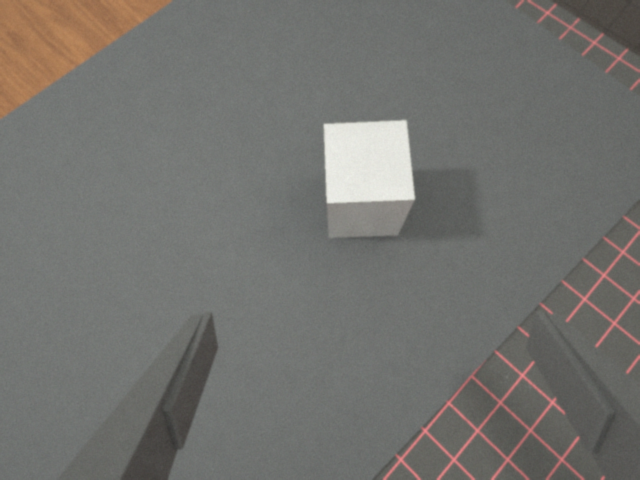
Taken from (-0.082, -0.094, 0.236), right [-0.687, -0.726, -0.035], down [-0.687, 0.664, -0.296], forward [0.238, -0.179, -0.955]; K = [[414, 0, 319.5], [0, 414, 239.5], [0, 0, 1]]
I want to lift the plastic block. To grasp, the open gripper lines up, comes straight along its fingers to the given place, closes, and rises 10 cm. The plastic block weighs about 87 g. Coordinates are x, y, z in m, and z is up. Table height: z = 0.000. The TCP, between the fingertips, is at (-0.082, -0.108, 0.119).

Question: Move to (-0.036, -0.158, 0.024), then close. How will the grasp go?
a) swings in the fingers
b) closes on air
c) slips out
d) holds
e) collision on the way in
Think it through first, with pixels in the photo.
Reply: Open fingertips: (281, 218) and (441, 217)
Their height above the table: 0.024 m
Way in: clear.
The fingers overlap it by 0.011 m from their tips.
Width at the pads: 0.040 m
Once gripped, the pads press on it head-on.
Weight: about 87 g
Center of mass: (364, 184)
The pads can hold that.
Answer: d

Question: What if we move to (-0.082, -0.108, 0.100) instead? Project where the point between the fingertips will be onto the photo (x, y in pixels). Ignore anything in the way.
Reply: (365, 334)

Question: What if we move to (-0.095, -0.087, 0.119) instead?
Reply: (351, 426)

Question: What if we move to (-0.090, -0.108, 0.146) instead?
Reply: (408, 346)

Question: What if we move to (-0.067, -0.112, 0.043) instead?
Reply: (340, 314)

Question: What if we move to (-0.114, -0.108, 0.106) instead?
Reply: (446, 415)

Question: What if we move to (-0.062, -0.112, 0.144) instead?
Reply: (334, 246)

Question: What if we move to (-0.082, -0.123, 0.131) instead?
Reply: (414, 285)

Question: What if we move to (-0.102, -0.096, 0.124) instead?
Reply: (397, 421)
